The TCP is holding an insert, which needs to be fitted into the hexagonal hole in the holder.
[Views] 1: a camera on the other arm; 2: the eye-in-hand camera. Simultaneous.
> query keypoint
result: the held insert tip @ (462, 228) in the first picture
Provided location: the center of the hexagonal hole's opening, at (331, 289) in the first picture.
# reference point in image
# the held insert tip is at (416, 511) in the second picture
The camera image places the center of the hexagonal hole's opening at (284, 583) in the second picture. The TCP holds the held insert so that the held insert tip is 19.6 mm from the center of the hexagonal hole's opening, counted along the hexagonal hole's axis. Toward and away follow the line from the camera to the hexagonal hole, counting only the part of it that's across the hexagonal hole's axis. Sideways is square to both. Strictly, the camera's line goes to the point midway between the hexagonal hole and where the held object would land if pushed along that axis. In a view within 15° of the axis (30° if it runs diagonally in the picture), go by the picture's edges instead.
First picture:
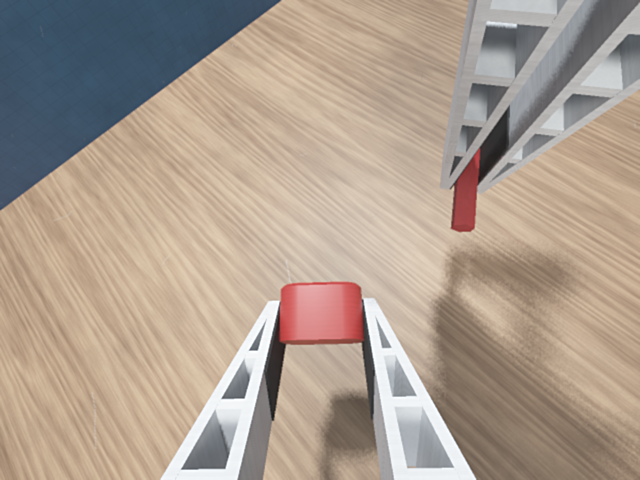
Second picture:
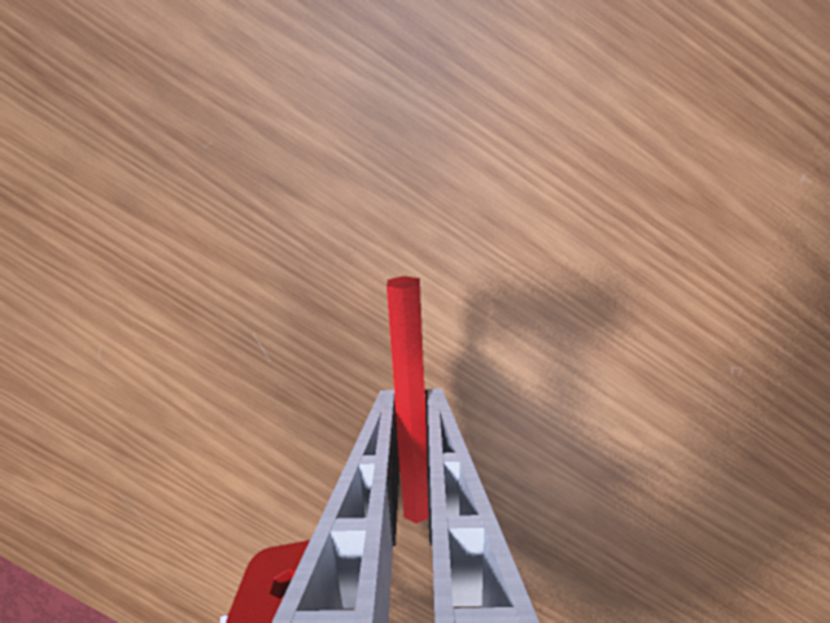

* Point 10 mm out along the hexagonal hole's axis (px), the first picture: (330, 260)
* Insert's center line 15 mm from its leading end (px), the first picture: (465, 189)
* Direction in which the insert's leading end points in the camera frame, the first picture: [-0.18, 0.94, -0.28]
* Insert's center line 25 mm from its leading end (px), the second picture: (412, 436)
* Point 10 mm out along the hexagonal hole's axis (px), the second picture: (272, 560)
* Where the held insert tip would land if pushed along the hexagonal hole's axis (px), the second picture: (433, 562)
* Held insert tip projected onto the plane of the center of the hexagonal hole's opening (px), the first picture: (471, 285)
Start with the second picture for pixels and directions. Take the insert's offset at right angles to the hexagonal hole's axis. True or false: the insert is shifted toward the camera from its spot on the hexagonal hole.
True
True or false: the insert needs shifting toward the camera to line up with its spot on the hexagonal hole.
False
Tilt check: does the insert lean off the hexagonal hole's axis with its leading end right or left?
Left
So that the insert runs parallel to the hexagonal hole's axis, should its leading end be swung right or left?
Right
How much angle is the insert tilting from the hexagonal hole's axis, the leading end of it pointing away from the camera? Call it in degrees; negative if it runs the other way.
+7
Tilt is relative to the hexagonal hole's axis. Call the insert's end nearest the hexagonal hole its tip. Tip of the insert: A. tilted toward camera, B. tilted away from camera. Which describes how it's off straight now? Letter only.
B
